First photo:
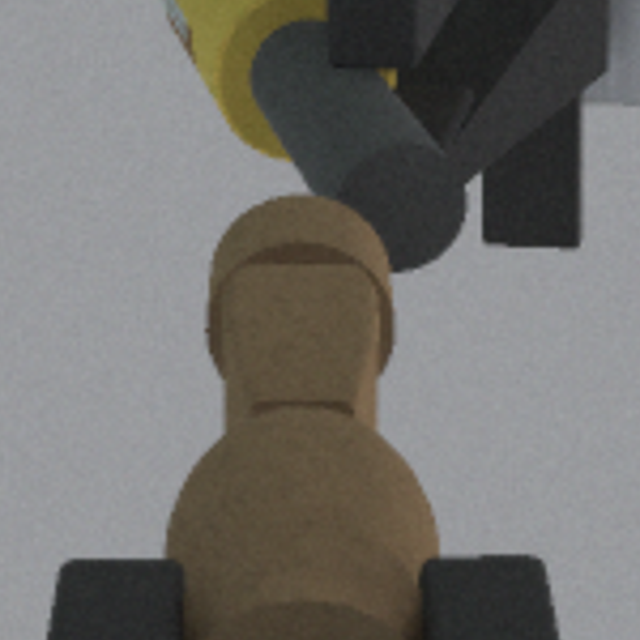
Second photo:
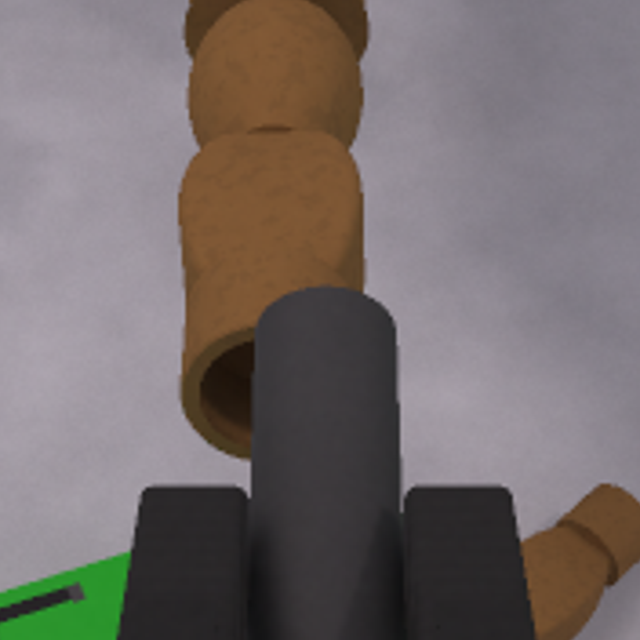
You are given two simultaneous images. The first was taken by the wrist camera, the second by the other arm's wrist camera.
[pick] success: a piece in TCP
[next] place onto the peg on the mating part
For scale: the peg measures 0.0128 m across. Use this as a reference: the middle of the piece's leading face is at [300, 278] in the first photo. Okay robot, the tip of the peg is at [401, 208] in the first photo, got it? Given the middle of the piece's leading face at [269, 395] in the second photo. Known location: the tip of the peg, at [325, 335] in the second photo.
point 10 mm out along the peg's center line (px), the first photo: [426, 243]
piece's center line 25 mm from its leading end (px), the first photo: [301, 386]
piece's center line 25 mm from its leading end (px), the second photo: [272, 247]
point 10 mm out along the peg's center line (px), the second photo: [325, 256]
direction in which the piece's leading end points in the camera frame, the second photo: [-0.01, 0.58, -0.81]
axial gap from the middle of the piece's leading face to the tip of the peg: 2 mm
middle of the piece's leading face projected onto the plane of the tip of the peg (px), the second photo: [269, 409]
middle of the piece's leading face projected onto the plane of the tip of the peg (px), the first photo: [296, 272]
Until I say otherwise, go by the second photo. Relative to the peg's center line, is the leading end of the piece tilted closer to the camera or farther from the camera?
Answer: closer
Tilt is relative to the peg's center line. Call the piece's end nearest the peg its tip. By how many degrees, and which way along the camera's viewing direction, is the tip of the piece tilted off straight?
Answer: 11° toward the camera
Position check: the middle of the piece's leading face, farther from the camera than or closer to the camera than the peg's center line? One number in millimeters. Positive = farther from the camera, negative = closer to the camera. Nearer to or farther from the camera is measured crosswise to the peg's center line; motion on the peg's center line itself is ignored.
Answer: 10
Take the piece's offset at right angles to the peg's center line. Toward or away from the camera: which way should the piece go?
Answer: Toward the camera
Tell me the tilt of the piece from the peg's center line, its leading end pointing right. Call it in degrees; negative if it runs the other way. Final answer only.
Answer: 0
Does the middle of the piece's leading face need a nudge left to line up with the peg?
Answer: no
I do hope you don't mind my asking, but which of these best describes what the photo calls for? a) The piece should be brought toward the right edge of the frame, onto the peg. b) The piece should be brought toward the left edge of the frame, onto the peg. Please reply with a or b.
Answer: a
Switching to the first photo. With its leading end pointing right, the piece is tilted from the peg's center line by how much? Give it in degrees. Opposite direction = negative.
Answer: 11
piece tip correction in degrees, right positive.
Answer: -11
